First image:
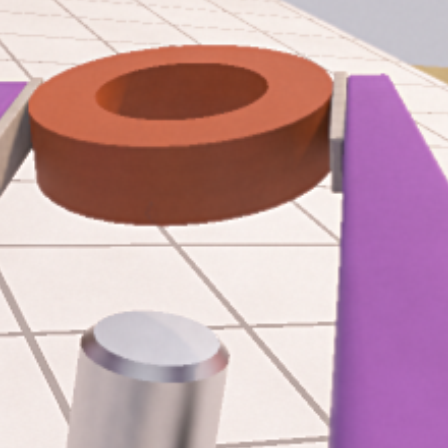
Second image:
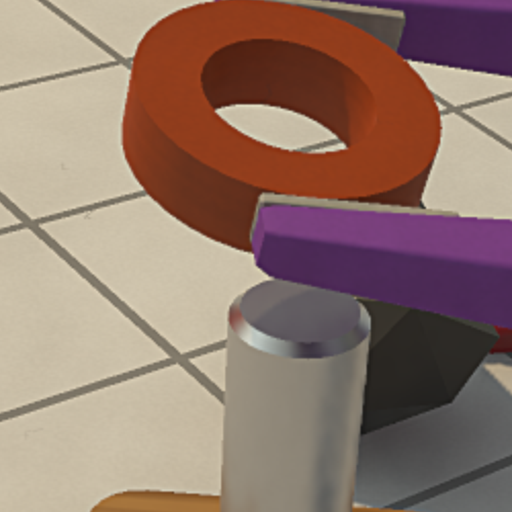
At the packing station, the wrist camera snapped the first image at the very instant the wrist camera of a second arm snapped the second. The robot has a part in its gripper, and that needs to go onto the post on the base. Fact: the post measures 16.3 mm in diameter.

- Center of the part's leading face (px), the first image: (187, 163)
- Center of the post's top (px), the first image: (157, 336)
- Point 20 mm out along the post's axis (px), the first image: (183, 161)
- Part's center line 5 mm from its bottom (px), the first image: (184, 120)
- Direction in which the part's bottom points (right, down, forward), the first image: [0.04, 0.95, 0.31]
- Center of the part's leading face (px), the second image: (273, 159)
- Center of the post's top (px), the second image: (300, 308)
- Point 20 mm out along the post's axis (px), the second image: (311, 148)
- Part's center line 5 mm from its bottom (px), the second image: (283, 121)
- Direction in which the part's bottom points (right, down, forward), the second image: [-0.25, 0.63, 0.74]
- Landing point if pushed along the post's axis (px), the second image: (264, 309)
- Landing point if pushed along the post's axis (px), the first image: (163, 322)

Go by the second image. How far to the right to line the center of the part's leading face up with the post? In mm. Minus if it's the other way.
4.0

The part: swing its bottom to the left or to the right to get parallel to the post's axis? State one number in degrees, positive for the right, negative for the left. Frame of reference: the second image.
9

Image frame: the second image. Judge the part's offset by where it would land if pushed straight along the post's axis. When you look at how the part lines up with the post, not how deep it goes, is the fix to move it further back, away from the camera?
Yes

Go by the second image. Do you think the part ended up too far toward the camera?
Yes

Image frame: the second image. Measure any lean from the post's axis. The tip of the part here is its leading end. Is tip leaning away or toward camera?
away

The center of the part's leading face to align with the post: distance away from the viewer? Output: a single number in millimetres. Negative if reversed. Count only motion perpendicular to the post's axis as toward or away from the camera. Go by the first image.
-4.0
